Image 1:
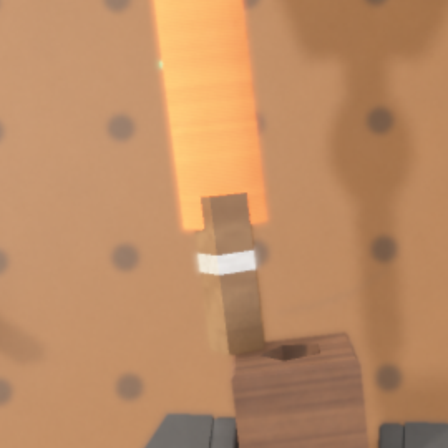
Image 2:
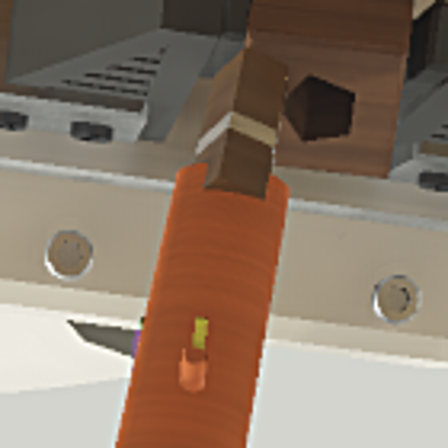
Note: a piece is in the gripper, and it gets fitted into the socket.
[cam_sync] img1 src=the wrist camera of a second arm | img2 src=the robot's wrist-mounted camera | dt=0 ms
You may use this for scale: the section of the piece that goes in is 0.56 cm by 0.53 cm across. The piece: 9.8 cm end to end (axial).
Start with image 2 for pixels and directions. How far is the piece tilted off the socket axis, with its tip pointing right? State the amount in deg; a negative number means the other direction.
0
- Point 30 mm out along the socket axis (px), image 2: (272, 394)
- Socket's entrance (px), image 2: (319, 110)
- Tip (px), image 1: (240, 347)
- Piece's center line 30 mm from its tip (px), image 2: (197, 364)
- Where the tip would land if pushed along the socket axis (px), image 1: (241, 351)
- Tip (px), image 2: (254, 80)
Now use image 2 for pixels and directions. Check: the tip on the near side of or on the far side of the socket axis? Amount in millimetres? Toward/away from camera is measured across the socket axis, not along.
Near side, 1.9 mm
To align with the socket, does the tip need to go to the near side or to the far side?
Far side
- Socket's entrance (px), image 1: (292, 351)
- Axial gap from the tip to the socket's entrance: 0.5 mm
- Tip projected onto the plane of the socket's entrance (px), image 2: (254, 76)
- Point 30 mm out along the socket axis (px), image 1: (256, 25)
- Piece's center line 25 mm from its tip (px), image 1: (208, 83)
